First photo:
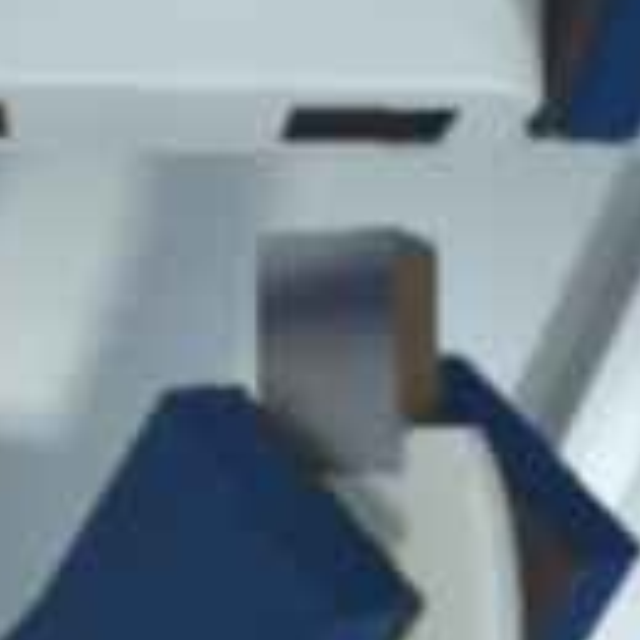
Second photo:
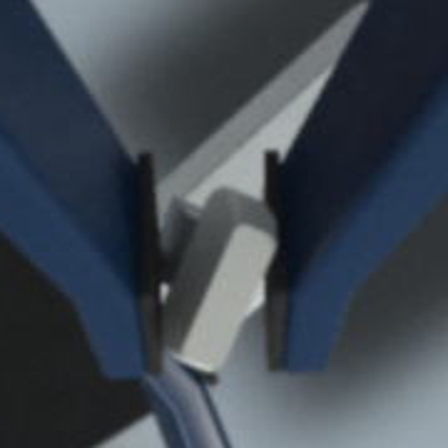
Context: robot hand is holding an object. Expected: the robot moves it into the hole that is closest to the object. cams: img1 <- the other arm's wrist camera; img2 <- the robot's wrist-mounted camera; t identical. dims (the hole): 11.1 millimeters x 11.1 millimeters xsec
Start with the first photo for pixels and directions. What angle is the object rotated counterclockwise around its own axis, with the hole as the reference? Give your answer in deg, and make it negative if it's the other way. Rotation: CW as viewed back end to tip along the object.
25.5
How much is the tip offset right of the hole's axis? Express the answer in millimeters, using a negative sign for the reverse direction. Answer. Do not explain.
-1.4
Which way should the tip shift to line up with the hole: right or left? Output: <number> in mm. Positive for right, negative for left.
1.4
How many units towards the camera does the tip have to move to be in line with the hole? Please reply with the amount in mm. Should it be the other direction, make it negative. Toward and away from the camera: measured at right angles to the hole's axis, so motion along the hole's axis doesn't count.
5.4
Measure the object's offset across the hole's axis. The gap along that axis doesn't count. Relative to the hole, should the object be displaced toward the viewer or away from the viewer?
Toward the viewer
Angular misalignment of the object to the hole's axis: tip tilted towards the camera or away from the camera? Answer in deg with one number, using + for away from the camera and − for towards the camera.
-2.9
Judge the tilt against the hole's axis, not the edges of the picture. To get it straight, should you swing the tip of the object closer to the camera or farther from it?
farther
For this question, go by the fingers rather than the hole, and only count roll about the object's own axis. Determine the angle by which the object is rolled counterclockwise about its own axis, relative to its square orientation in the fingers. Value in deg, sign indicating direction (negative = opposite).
-25.6
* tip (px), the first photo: (347, 237)
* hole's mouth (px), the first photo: (367, 125)
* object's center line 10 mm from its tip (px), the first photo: (349, 383)
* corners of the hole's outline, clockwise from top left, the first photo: (291, 105), (464, 108), (439, 144), (277, 142)
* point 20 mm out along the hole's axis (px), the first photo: (368, 425)
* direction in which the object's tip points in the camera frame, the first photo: [-0.01, -1.00, 0.07]
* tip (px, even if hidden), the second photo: (190, 239)
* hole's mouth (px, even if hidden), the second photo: (203, 261)
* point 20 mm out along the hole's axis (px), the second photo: (229, 293)
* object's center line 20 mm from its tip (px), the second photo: (209, 267)
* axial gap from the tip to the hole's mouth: 6.5 mm
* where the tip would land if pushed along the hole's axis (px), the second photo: (183, 230)
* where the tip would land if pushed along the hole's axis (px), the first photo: (347, 143)
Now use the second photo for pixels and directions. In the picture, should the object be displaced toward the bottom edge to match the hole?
Yes
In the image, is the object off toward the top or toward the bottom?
Top
